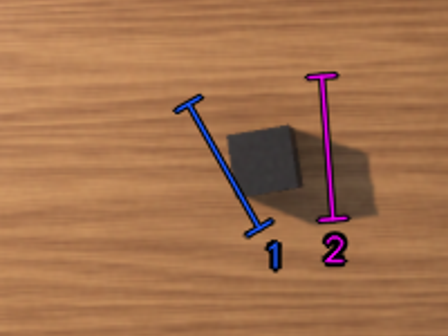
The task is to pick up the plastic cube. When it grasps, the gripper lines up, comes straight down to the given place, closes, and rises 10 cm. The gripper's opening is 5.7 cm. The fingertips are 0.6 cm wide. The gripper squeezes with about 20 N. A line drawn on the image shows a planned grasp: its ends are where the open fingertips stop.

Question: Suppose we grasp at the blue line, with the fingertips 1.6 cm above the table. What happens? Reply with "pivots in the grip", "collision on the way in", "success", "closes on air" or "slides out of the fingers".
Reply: slides out of the fingers
